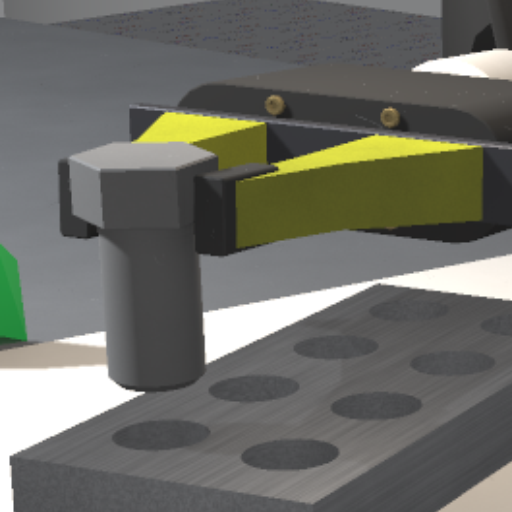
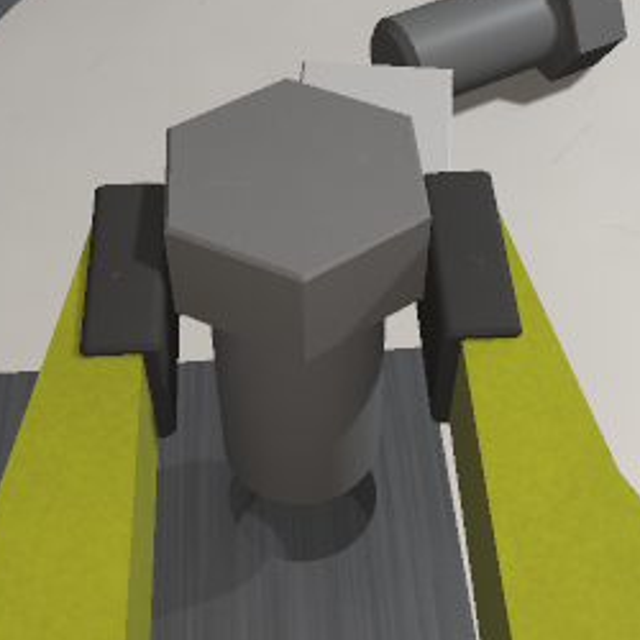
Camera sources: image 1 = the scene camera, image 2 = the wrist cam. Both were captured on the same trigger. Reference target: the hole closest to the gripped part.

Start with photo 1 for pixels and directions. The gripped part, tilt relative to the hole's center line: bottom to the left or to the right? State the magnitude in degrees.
0°
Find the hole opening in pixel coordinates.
[161, 434]
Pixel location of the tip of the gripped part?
[158, 380]
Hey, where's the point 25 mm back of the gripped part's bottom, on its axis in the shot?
[151, 276]
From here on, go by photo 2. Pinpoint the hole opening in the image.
[302, 493]
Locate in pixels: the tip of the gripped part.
[301, 443]
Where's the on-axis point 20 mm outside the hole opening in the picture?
[300, 416]
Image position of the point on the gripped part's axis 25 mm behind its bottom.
[298, 332]
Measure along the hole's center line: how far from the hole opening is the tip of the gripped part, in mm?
13.4 mm
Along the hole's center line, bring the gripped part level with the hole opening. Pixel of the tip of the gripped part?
[302, 493]
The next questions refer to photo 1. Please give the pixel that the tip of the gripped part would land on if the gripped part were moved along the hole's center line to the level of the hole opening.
[161, 434]
